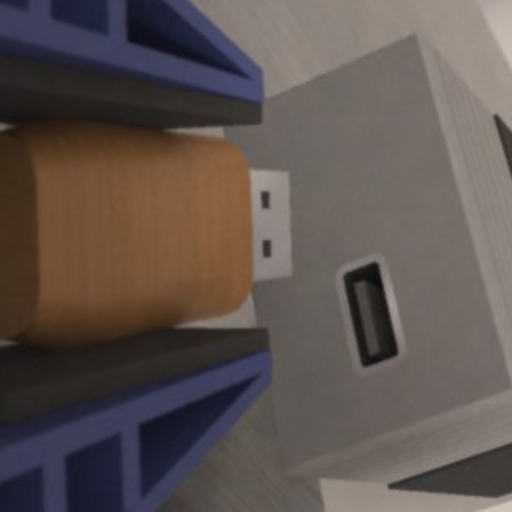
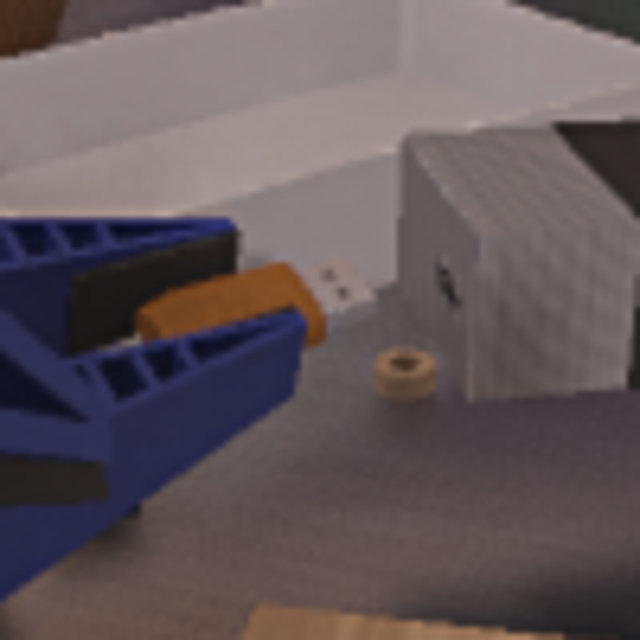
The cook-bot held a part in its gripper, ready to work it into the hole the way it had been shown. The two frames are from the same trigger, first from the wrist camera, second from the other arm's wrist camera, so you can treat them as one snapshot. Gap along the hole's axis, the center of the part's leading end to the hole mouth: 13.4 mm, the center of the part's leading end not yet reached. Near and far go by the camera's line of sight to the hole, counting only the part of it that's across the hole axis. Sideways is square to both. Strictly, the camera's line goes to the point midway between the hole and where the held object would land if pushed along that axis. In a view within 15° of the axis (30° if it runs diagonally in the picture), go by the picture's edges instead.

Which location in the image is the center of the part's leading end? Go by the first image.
(273, 223)
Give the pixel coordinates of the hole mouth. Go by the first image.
(370, 313)
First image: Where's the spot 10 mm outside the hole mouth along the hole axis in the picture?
(330, 296)
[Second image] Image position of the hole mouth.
(447, 283)
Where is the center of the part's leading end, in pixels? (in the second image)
(360, 285)
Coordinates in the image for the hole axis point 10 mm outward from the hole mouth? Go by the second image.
(392, 287)
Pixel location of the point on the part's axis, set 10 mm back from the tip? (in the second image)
(312, 299)
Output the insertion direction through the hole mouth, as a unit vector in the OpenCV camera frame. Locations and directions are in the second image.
[0.94, -0.12, 0.32]
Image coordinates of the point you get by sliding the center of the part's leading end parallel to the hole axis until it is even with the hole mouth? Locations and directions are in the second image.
(432, 279)
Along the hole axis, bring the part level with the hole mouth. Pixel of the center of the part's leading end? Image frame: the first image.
(330, 253)
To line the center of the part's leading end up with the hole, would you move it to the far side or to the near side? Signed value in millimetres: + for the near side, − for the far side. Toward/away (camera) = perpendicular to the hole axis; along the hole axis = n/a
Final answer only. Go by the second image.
10
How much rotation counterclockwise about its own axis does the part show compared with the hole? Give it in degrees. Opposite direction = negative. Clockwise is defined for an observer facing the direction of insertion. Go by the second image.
-20
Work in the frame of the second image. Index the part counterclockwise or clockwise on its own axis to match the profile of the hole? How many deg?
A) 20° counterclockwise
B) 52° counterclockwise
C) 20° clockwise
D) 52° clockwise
A
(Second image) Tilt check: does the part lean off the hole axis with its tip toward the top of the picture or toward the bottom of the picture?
up
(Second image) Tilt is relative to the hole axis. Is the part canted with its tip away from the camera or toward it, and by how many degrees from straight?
Tip away from the camera, 15°
